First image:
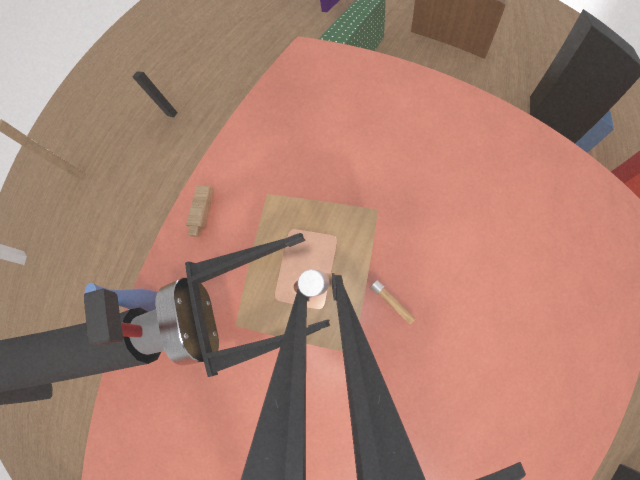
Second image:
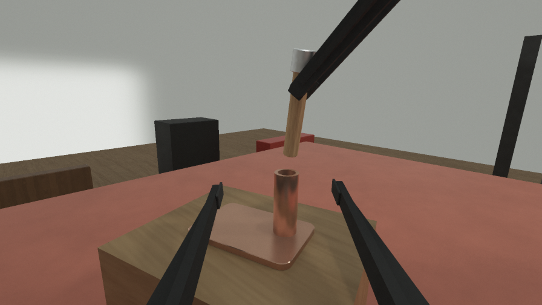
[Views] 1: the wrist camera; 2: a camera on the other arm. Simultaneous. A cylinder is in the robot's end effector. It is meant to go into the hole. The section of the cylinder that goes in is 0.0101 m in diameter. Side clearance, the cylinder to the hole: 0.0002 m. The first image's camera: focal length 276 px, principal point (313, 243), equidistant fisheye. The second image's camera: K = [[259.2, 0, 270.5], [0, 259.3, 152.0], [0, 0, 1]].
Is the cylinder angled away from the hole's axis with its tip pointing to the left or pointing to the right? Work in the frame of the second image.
left
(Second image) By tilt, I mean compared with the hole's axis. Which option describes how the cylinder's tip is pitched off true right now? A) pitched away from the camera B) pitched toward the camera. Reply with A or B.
A
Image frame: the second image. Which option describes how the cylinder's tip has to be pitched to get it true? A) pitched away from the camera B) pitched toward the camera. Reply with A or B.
B
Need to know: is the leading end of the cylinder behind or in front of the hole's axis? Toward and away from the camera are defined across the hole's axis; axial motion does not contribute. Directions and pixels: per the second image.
behind
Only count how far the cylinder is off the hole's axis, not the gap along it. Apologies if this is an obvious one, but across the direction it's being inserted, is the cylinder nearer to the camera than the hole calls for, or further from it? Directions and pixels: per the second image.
further
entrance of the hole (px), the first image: (300, 286)
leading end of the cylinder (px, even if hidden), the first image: (336, 280)
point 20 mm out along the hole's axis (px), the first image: (294, 284)
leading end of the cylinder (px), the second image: (290, 154)
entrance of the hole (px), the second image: (286, 172)
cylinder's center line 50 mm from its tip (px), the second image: (300, 79)
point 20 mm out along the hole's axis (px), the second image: (287, 138)
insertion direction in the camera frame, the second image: [-0.02, 0.97, 0.24]
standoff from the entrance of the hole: 4 mm
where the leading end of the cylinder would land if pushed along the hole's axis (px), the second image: (290, 159)
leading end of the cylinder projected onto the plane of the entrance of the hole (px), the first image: (336, 281)
